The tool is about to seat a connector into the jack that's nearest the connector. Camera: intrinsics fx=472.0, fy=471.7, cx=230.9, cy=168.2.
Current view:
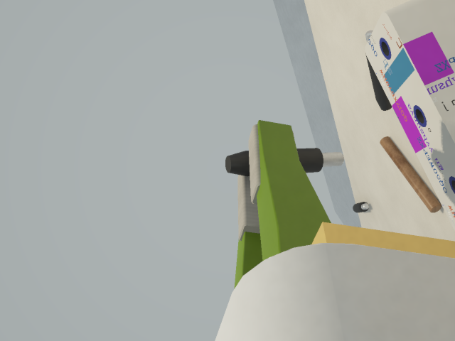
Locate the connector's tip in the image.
(341, 158)

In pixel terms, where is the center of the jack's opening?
(419, 116)

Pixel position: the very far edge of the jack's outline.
(417, 117)

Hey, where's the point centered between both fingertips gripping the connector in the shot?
(264, 155)

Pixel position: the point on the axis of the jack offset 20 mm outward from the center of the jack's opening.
(372, 136)

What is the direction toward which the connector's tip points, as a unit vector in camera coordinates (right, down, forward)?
[0.93, -0.05, 0.35]

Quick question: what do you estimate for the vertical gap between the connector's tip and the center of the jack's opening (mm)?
34 mm

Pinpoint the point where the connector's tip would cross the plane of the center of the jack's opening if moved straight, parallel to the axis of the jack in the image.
(421, 124)

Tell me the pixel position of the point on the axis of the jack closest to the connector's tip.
(338, 151)

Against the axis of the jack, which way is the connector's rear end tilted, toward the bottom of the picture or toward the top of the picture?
up

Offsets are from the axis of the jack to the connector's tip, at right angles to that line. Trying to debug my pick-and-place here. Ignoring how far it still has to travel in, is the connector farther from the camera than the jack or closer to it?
Farther

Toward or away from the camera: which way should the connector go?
Toward the camera

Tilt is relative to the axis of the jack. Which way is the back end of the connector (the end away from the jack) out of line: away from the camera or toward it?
Toward it

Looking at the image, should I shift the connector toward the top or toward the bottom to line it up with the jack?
Shift it toward the top of the image.
